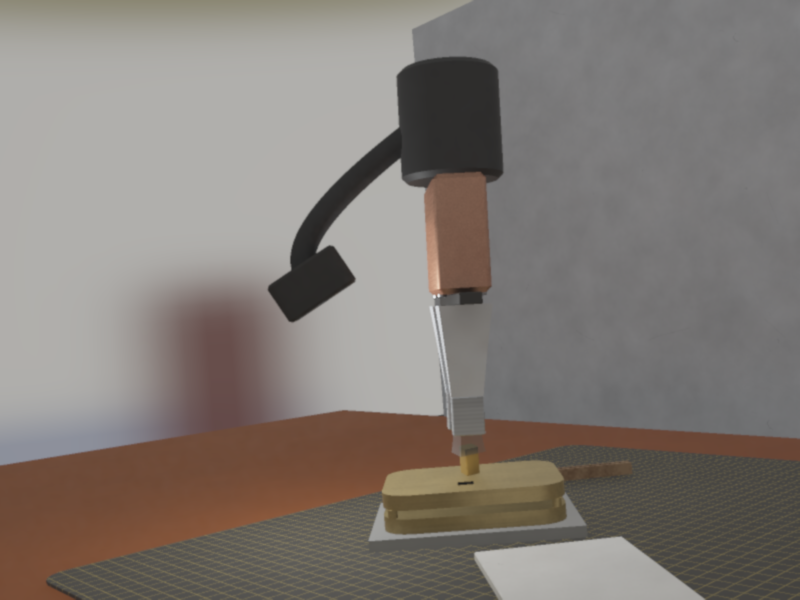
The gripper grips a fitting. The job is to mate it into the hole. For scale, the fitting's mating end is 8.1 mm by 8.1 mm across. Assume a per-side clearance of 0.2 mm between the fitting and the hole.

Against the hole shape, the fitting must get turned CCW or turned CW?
CW
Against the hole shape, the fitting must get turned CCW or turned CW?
CW
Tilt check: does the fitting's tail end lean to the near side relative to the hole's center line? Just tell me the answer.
yes
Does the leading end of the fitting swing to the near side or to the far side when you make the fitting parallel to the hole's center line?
near side
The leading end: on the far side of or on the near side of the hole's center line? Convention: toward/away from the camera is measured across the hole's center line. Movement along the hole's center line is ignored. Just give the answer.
far side
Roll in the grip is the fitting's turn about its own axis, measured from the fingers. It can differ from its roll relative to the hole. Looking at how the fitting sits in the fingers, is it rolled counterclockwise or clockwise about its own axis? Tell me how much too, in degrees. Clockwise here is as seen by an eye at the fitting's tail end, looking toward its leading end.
Hard to tell from this view: somewhere between 0.0° and 32.0° counterclockwise. A closer look or another angle would help.
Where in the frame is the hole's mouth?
(465, 483)
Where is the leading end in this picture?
(470, 472)
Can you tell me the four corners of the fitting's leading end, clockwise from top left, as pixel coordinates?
(461, 472), (473, 469), (479, 473), (467, 476)
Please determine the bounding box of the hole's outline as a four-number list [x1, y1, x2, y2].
[457, 481, 474, 485]
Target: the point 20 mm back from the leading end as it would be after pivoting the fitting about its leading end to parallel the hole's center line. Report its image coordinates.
(467, 436)
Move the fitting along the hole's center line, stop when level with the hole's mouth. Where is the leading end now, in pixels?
(470, 474)
